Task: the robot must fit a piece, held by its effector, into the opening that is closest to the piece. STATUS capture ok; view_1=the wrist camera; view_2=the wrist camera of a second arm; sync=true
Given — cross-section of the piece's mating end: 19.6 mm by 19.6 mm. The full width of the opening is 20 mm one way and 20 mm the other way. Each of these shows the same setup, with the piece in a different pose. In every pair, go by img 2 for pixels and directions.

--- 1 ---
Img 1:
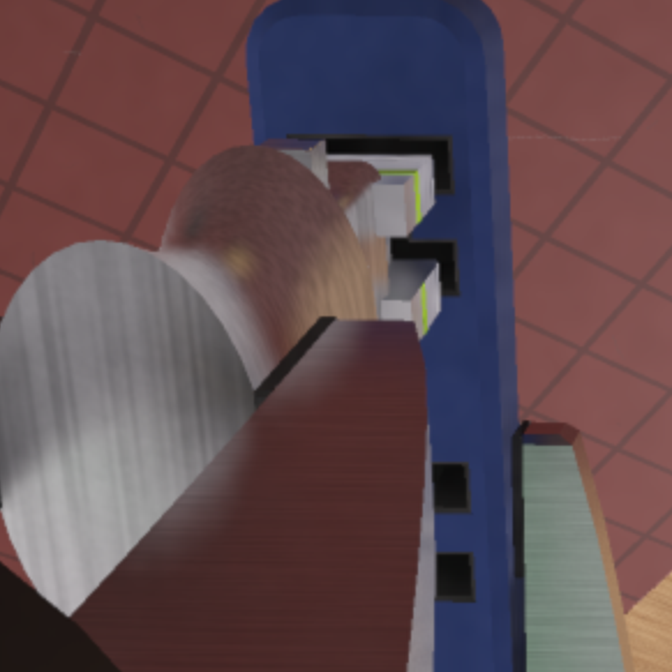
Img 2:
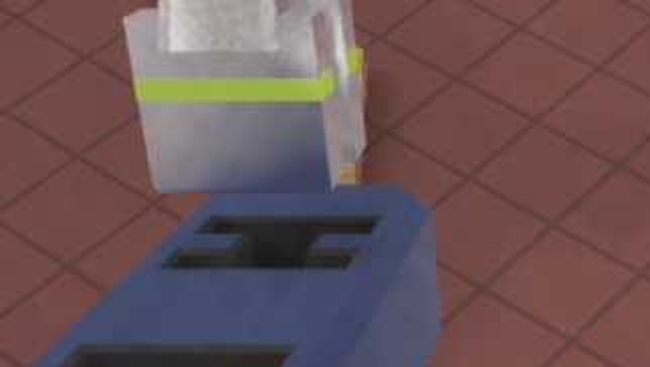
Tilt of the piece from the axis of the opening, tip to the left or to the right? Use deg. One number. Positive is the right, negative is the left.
0
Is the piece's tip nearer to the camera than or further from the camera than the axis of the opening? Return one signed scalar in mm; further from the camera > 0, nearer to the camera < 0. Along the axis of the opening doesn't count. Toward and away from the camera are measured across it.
0.0

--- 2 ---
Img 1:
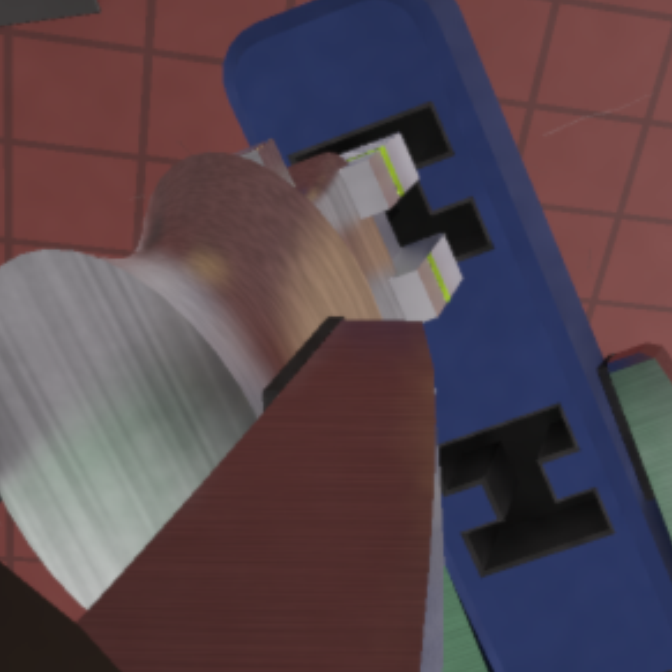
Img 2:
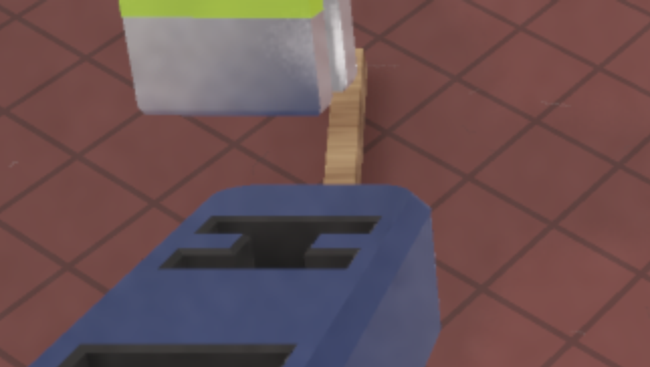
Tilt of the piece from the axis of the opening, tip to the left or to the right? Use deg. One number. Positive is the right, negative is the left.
0
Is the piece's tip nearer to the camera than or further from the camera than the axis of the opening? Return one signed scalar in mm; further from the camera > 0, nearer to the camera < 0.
0.1

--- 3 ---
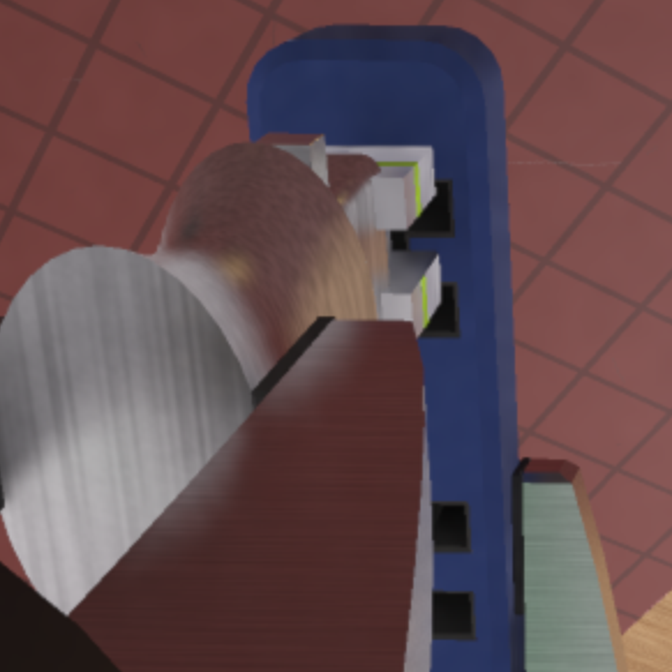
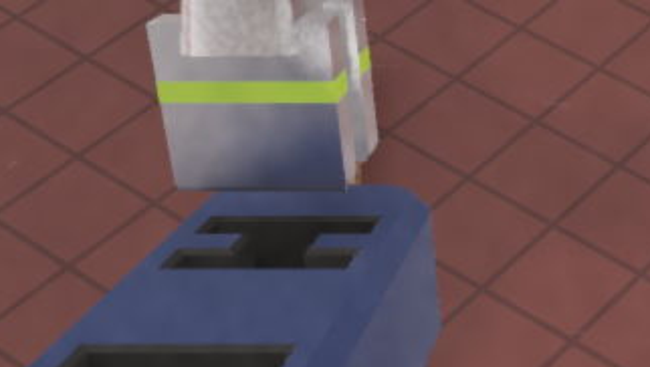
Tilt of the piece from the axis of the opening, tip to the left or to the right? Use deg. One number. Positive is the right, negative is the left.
0
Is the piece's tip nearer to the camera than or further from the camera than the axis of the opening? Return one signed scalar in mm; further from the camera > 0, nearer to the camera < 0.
6.2
